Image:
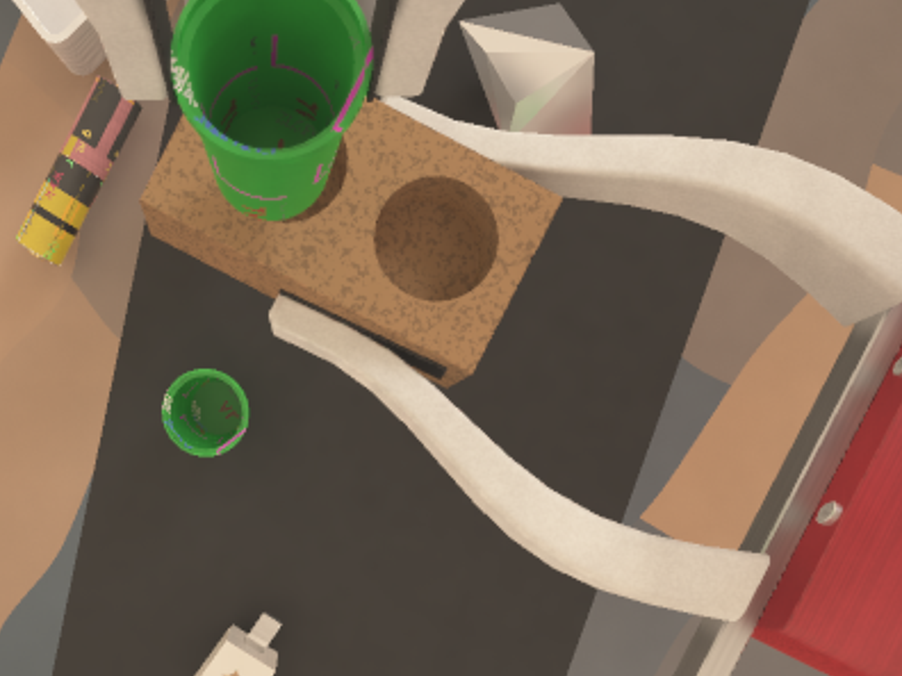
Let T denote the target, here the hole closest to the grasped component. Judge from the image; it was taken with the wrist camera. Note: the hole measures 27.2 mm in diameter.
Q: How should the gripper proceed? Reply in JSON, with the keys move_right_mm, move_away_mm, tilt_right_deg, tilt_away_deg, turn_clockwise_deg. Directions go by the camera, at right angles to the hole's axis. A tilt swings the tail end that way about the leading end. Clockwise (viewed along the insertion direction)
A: {"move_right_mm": 2.8, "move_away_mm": 6.5, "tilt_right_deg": 2, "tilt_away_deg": 0, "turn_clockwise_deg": 0}
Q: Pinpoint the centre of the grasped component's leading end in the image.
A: [271, 162]
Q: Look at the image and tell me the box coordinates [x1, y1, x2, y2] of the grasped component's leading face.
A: [213, 103, 329, 220]
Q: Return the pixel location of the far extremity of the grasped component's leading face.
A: [277, 103]
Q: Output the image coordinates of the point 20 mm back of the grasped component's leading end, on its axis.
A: [271, 110]
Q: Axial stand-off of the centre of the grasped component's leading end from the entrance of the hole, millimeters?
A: 13 mm
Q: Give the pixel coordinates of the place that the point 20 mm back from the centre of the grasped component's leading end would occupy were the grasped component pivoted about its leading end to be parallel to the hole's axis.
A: [275, 110]
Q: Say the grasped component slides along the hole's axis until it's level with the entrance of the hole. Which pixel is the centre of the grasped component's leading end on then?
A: [269, 188]
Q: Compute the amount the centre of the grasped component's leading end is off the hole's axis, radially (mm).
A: 7
